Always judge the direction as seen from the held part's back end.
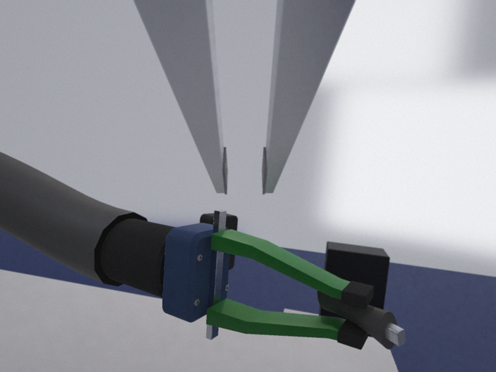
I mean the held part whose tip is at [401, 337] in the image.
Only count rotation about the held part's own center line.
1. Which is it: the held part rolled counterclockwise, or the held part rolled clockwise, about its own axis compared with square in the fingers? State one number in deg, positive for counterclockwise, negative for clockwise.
-17.2
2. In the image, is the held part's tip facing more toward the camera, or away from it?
toward
